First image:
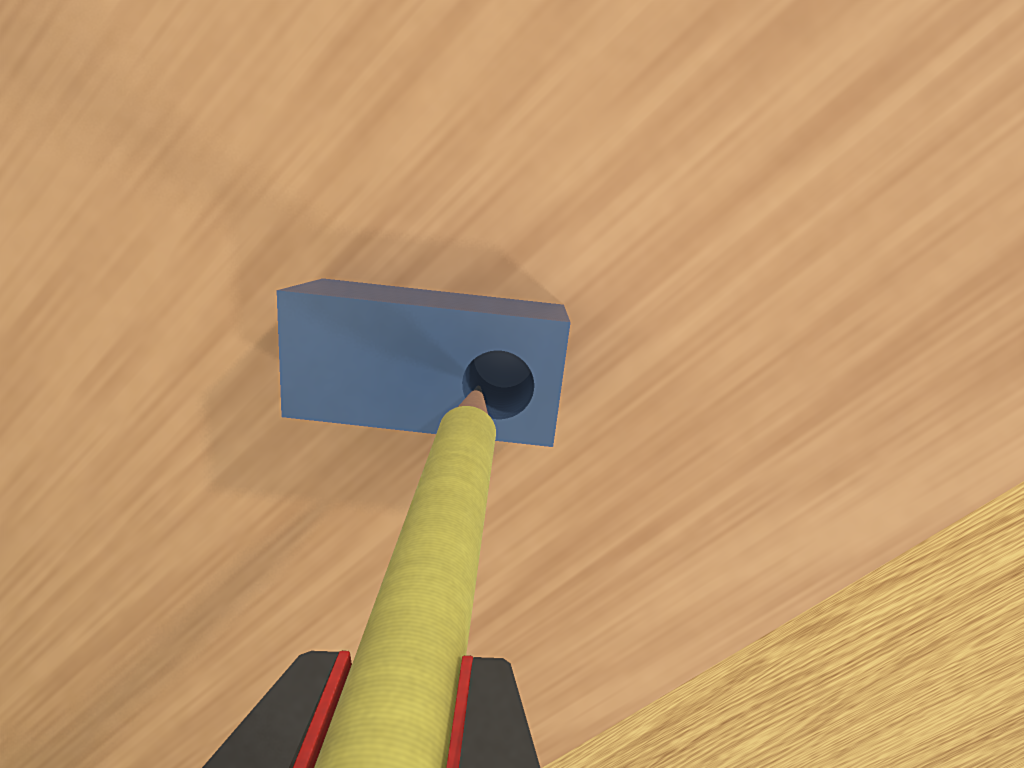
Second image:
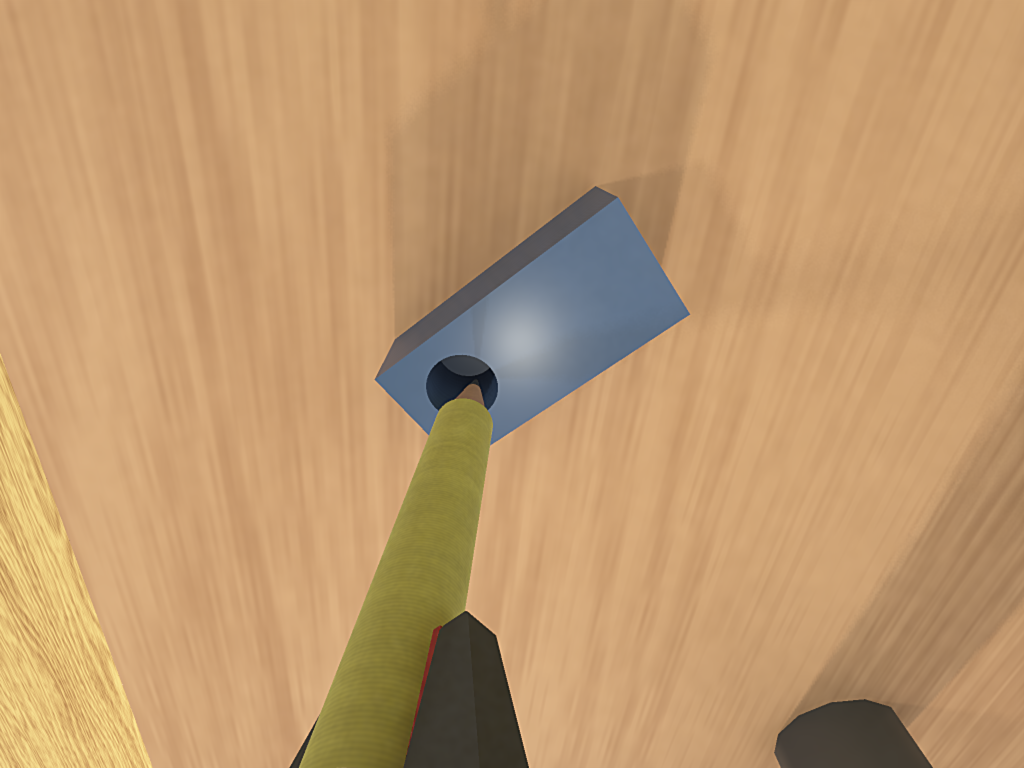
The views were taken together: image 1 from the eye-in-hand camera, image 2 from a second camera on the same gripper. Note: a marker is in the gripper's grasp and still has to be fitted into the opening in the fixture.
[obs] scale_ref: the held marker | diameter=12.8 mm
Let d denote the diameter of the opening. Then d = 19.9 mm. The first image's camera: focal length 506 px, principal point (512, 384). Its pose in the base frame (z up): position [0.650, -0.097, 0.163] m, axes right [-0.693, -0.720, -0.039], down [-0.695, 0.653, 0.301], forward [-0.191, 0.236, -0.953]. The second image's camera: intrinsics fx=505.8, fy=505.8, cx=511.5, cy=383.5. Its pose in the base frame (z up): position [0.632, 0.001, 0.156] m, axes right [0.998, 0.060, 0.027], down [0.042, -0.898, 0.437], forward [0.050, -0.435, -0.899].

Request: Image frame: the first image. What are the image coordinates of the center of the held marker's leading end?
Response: (478, 387)
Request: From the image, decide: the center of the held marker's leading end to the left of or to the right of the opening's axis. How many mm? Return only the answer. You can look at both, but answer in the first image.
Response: 5.0 mm left
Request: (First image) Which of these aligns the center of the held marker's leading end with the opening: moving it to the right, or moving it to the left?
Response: Right
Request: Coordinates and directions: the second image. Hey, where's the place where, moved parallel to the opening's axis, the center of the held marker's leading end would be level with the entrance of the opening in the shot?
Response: (476, 377)
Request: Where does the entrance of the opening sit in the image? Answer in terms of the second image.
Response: (462, 388)
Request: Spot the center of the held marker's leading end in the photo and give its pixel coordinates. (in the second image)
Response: (475, 381)
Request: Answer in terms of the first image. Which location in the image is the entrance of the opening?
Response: (498, 385)
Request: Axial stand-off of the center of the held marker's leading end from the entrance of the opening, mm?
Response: 2.9 mm
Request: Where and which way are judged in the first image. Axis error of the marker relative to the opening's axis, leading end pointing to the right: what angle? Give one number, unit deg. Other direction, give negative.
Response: -2
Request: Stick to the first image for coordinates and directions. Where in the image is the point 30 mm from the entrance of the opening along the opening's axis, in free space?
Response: (489, 427)
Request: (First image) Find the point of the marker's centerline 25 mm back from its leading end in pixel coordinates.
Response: (467, 431)
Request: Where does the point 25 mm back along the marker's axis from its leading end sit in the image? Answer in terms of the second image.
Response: (464, 424)
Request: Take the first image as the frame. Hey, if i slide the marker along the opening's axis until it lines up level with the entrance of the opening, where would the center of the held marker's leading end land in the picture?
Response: (479, 384)
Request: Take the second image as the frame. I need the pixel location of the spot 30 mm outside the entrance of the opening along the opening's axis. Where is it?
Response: (453, 447)
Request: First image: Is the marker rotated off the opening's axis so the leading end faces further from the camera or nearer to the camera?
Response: Nearer
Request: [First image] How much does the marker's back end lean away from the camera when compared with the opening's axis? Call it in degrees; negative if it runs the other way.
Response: 5
